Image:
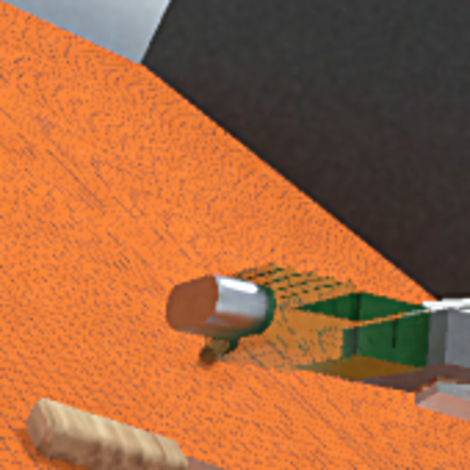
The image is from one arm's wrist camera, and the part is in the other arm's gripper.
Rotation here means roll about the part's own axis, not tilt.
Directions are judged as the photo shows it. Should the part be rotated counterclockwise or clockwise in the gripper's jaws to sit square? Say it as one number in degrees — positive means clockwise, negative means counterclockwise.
-16.5
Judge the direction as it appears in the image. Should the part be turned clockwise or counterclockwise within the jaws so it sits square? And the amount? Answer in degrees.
16.5° counterclockwise
